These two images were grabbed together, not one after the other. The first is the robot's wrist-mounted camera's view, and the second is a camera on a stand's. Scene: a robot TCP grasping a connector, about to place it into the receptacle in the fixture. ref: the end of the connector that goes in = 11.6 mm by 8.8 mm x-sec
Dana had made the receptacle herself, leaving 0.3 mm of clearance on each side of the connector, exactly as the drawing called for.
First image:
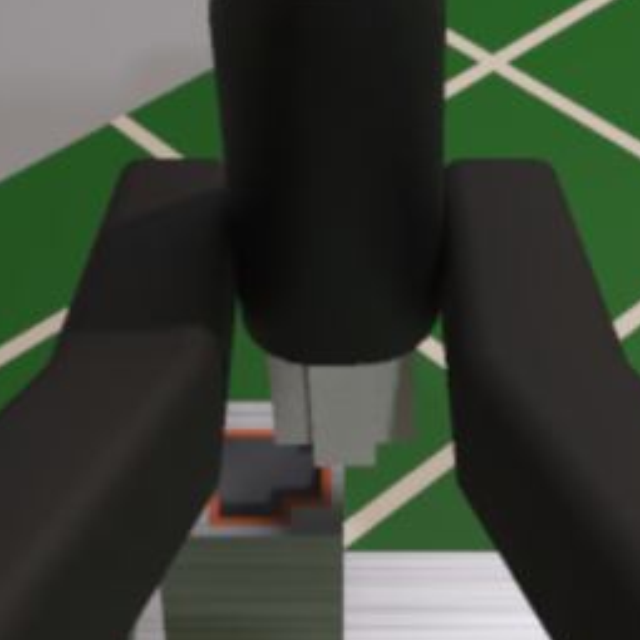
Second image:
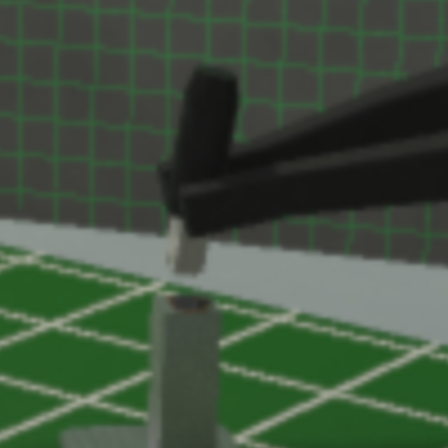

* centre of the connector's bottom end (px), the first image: [345, 412]
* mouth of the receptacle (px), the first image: [252, 466]
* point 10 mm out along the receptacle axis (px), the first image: [249, 386]
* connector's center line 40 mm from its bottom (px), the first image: [330, 74]
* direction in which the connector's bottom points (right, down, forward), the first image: [0.03, 0.69, 0.72]
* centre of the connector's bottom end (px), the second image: [180, 269]
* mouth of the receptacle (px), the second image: [186, 303]
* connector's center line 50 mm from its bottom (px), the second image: [214, 82]
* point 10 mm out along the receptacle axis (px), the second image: [187, 265]
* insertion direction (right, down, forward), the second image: [-0.03, 0.93, 0.36]
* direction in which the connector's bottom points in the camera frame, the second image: [-0.17, 0.92, 0.35]
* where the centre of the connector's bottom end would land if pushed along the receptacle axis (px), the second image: [179, 294]
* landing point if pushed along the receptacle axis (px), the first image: [344, 466]
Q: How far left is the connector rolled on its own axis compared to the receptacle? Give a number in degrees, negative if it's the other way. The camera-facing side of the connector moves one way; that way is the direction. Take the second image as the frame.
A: 0
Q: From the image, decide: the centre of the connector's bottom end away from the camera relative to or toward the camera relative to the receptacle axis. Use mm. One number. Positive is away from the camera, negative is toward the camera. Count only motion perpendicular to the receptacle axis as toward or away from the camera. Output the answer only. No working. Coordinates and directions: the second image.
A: 7.8
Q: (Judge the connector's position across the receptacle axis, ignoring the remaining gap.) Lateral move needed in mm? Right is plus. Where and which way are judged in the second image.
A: 1.8 mm
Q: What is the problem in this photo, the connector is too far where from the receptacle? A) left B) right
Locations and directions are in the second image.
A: A
